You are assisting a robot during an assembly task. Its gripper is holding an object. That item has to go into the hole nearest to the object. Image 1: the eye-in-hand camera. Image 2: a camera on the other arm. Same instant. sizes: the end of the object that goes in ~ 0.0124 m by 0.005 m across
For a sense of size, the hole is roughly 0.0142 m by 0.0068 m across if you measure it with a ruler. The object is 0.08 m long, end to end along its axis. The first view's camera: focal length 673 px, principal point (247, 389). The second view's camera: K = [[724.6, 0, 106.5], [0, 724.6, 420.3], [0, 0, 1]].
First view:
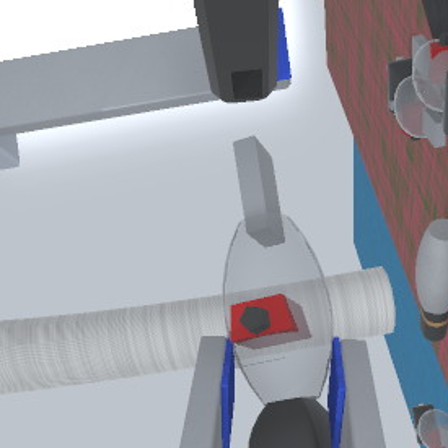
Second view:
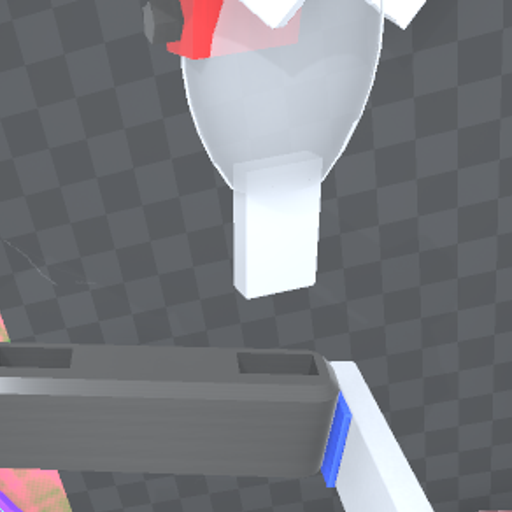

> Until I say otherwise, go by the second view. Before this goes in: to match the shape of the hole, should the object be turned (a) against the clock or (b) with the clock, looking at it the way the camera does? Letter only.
b
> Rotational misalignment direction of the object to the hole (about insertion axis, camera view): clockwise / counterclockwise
counterclockwise
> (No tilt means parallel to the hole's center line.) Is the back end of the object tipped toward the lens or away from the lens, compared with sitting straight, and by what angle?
Away from the lens, 2°
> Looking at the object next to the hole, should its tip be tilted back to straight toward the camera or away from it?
Its tip should be tilted back away from the camera.
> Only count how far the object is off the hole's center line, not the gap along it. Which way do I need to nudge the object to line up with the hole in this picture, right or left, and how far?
Right, 2.6 mm
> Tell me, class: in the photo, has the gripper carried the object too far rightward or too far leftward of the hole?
It has carried it too far leftward.
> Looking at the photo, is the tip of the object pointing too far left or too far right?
It's pointing too far right.
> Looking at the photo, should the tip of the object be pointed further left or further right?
It should be pointed further left.
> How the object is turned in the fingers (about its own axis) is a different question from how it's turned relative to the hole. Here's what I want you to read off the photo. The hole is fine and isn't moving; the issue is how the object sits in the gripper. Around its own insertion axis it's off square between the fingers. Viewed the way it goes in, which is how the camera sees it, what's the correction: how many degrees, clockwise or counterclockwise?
18 degrees clockwise
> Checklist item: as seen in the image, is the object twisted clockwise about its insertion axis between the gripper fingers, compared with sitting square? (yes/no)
No
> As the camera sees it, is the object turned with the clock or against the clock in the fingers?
against
